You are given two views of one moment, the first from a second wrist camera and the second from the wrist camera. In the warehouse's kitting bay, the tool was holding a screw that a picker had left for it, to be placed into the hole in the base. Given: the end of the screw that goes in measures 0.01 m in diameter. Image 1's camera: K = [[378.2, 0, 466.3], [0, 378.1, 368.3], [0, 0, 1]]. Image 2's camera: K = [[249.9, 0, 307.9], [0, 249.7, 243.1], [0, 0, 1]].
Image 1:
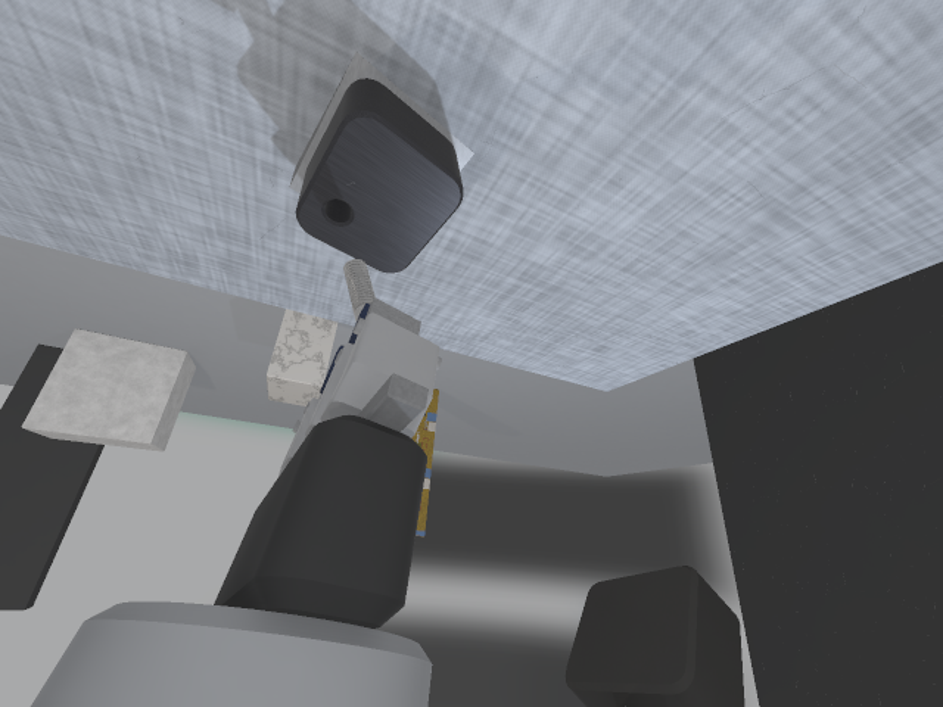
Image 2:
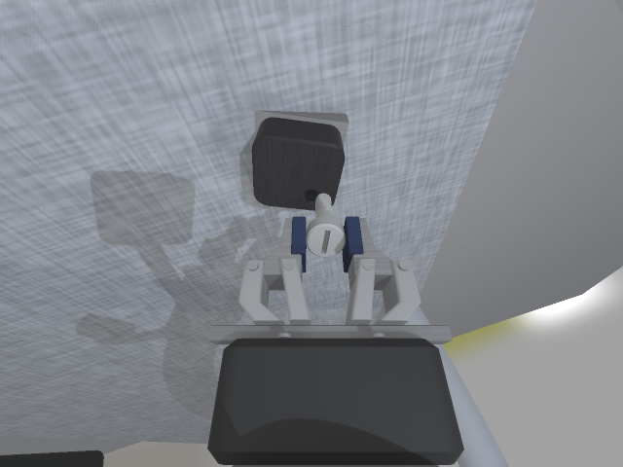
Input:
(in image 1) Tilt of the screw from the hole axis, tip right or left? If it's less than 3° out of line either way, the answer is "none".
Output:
Left
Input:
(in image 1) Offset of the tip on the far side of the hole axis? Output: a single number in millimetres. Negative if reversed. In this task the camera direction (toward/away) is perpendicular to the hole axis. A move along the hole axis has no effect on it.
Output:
10.4
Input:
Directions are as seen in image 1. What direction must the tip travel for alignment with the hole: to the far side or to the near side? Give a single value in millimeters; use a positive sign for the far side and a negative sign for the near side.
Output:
-10.4
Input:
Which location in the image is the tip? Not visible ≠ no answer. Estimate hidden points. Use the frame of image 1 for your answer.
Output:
[355, 267]
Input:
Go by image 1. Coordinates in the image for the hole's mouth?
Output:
[338, 212]
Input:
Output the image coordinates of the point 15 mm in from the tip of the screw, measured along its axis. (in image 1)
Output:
[361, 293]
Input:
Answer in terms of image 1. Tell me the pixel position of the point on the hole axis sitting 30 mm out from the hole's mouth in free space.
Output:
[331, 258]
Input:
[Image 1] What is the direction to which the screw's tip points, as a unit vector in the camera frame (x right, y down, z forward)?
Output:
[-0.31, -0.84, 0.45]
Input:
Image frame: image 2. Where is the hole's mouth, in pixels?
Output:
[311, 196]
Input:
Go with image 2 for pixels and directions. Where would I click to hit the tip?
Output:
[323, 200]
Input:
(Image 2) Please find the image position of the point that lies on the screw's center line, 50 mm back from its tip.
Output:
[325, 241]
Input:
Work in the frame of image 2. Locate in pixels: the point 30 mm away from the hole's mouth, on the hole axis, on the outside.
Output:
[310, 223]
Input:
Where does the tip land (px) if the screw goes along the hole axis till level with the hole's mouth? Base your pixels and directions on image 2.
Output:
[322, 182]
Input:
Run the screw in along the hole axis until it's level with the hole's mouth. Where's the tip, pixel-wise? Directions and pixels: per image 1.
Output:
[357, 238]
